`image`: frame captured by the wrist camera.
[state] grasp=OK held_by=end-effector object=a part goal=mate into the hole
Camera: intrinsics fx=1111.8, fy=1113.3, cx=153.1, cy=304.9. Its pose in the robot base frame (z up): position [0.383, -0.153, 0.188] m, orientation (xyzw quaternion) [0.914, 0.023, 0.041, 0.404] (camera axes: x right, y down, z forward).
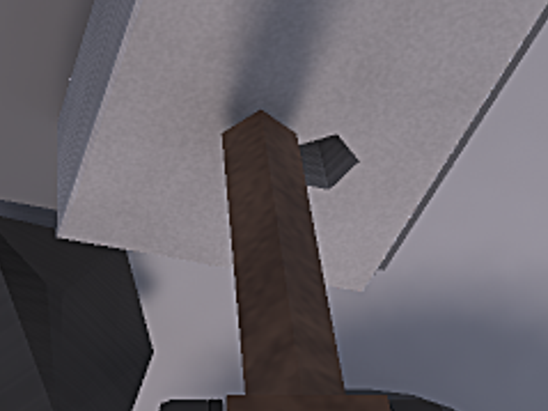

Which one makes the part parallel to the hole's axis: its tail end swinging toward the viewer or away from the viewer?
Away
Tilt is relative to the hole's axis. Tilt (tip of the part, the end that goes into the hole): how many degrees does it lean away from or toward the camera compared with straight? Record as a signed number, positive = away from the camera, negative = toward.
8°
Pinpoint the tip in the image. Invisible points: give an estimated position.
(258, 141)
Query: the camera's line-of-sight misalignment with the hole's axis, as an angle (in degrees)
42°
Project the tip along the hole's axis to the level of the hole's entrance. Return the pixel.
(256, 131)
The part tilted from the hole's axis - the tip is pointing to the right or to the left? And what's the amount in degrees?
Right, 1°
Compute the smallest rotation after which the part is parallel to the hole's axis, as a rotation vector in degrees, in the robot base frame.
[8, 4, 0]
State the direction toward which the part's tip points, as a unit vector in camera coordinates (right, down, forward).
[0.00, -0.64, 0.77]
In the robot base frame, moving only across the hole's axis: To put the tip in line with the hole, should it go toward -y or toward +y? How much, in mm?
-y, 5.6 mm
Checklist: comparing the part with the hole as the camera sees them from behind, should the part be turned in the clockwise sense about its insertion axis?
Yes
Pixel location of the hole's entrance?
(321, 163)
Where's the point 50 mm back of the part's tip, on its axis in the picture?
(291, 387)
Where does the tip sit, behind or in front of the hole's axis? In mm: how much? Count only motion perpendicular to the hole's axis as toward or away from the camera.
In front, 8.7 mm
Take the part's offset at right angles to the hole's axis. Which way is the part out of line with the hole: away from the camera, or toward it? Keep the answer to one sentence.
It is out of line toward the camera.
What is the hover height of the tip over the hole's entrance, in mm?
2.3 mm
